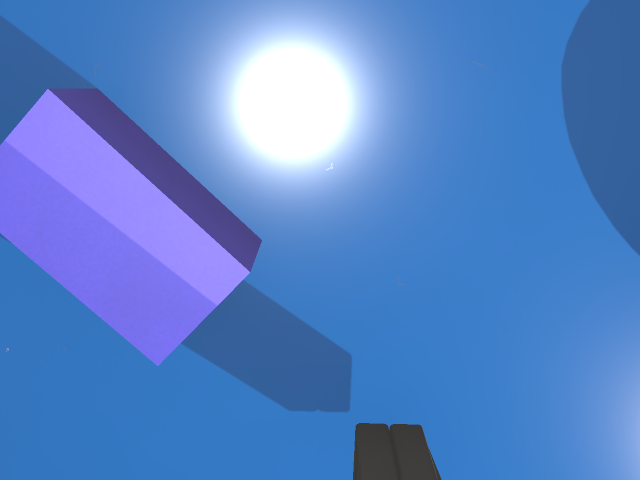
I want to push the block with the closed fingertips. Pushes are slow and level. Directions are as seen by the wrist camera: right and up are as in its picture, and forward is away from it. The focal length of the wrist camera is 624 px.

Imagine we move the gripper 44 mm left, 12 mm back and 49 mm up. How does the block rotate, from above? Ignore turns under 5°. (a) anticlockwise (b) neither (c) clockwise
a
